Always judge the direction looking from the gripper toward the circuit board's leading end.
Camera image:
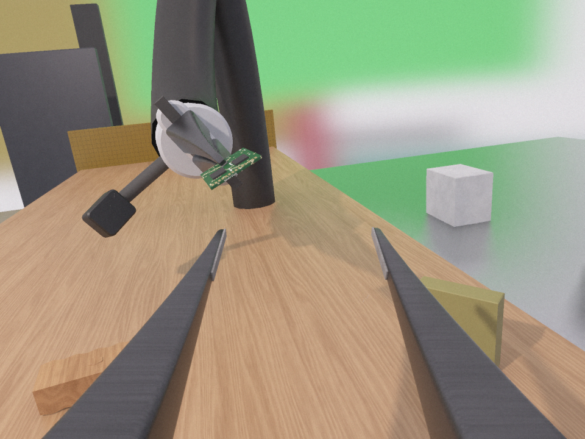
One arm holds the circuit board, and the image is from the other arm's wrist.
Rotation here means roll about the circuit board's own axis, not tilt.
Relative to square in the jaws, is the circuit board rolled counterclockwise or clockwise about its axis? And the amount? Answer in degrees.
Counterclockwise, 10°
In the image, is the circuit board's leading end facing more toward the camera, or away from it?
Toward
